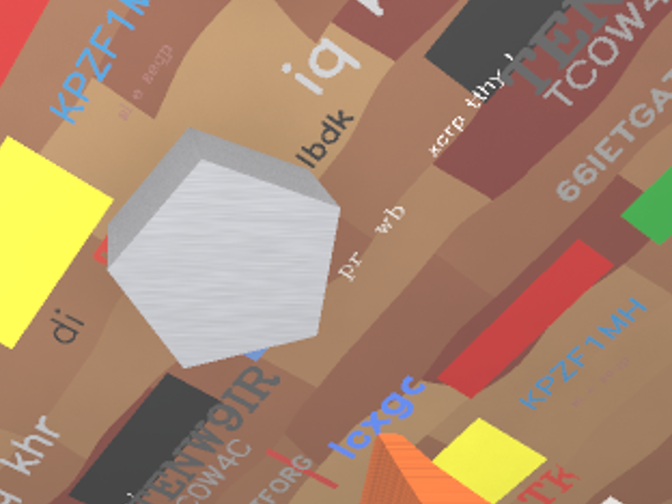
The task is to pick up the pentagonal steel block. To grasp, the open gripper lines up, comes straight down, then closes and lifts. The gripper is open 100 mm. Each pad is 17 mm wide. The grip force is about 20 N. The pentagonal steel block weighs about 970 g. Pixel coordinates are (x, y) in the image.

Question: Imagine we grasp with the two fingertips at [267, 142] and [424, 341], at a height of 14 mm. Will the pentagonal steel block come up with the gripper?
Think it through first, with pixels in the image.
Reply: Way in: a finger hits the pentagonal steel block at [260, 180].
Answer: No
